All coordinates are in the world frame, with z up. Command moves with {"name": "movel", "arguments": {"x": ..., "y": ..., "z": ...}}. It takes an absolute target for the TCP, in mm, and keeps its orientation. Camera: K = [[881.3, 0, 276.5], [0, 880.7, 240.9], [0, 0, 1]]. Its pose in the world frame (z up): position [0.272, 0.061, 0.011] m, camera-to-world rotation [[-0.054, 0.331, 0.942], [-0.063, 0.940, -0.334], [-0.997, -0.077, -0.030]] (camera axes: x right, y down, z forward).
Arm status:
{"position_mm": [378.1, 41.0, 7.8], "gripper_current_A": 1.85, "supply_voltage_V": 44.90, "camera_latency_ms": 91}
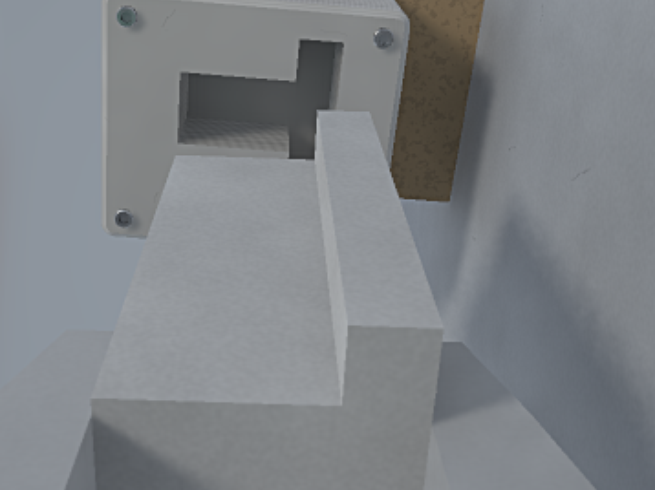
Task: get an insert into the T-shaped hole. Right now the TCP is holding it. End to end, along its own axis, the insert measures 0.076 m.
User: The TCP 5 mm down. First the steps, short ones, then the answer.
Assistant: Now at [378.1, 41.0, 7.8]
Move by [0.0, 0.0, -5.0]
x: 378.1 + 0.0 = 378.1
y: 41.0 + 0.0 = 41.0
z: 7.8 - 5.0 = 2.8
So: {"name": "movel", "arguments": {"x": 378.1, "y": 41.0, "z": 2.8}}
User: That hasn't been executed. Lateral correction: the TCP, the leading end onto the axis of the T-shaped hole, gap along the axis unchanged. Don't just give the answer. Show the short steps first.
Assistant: Now at [378.1, 41.0, 7.8]
Move by [-3.5, -3.8, 3.5]
x: 378.1 - 3.5 = 374.6
y: 41.0 - 3.8 = 37.2
z: 7.8 + 3.5 = 11.3
So: {"name": "movel", "arguments": {"x": 374.6, "y": 37.2, "z": 11.3}}
